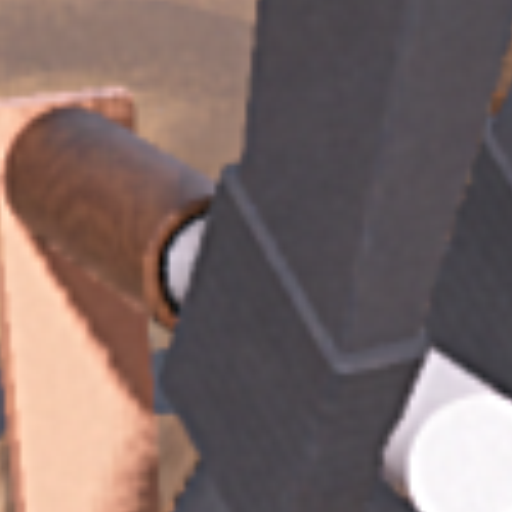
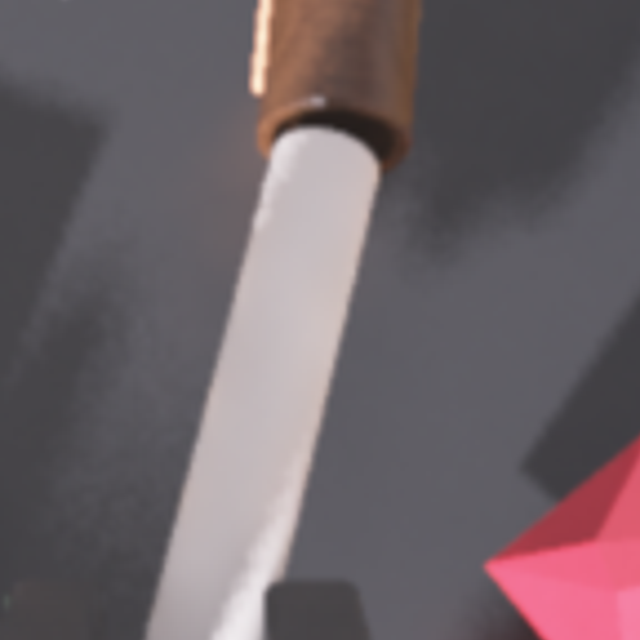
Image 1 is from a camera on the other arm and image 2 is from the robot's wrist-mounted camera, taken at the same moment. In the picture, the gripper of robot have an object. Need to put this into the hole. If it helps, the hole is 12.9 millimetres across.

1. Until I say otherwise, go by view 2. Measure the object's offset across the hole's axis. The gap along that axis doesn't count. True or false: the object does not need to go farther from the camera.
False
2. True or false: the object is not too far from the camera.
True
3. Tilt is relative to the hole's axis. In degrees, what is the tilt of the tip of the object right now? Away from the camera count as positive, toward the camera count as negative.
+5°
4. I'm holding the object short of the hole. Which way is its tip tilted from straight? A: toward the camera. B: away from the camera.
B
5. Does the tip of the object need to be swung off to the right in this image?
No.
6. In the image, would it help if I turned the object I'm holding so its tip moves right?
No
